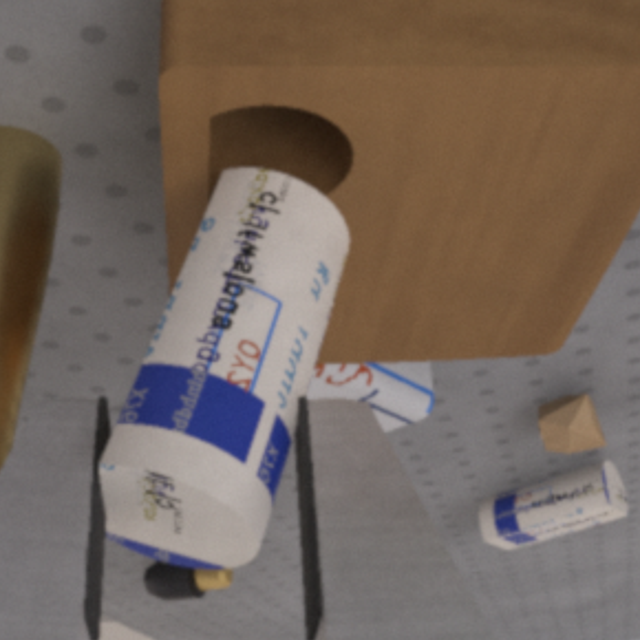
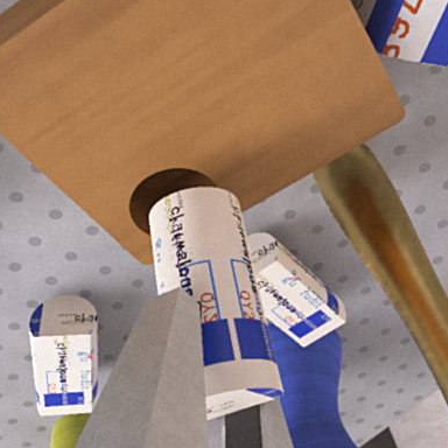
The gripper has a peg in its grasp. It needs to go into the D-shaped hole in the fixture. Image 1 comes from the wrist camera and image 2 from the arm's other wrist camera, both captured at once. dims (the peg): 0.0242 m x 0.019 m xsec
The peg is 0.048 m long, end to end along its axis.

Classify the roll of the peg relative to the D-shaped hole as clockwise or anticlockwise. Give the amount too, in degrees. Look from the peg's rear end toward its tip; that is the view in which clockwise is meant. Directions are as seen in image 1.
0 degrees
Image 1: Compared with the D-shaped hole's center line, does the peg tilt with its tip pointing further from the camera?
Yes
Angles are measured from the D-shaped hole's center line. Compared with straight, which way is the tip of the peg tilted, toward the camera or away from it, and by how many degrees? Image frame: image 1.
Away from the camera, 10°
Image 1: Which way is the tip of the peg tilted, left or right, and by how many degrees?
Right, 17 degrees
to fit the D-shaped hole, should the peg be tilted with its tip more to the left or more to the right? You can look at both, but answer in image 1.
left
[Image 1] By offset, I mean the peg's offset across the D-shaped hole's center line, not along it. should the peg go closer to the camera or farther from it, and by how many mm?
closer to the camera, 6 mm
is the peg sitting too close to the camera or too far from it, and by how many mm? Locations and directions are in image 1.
too far from the camera, 6 mm
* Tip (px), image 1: [266, 229]
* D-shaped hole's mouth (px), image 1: [263, 162]
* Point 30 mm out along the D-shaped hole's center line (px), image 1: [271, 350]
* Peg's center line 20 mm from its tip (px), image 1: [227, 337]
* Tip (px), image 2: [194, 212]
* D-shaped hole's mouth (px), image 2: [175, 205]
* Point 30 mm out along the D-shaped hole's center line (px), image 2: [186, 286]
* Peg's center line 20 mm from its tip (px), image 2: [206, 282]
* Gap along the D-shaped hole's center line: 0.8 cm
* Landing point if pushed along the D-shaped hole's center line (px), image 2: [191, 194]
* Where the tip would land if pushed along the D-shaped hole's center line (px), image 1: [265, 185]
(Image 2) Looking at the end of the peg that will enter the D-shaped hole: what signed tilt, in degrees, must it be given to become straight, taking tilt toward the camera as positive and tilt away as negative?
-19°
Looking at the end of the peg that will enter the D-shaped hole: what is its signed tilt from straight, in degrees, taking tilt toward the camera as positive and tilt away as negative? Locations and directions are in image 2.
19°
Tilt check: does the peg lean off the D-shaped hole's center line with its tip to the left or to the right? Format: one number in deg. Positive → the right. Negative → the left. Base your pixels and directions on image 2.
-1
